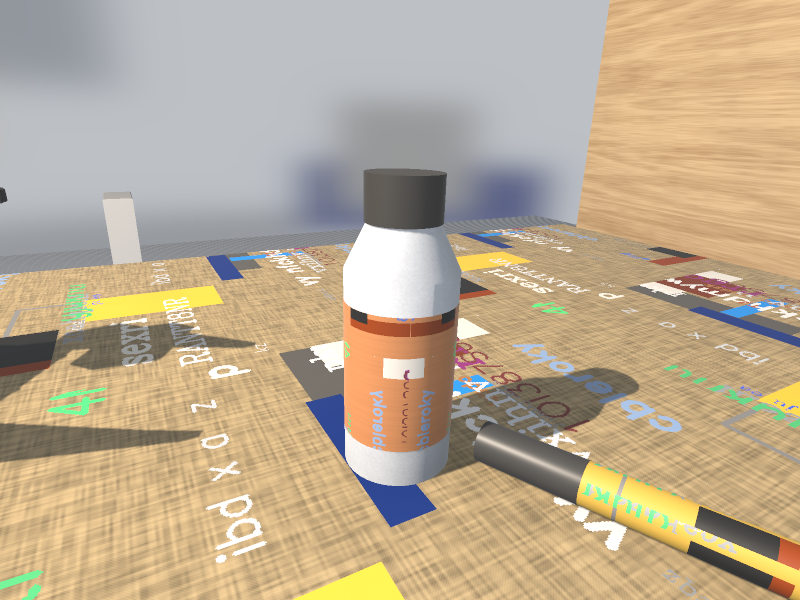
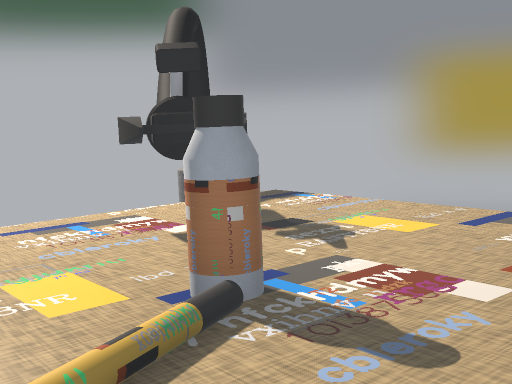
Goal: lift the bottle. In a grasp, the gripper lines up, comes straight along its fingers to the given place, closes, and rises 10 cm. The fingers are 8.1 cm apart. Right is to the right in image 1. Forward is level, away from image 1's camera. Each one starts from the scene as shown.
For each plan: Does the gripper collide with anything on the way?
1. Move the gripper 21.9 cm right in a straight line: No.
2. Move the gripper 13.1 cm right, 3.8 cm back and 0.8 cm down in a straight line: No.
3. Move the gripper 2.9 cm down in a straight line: No.
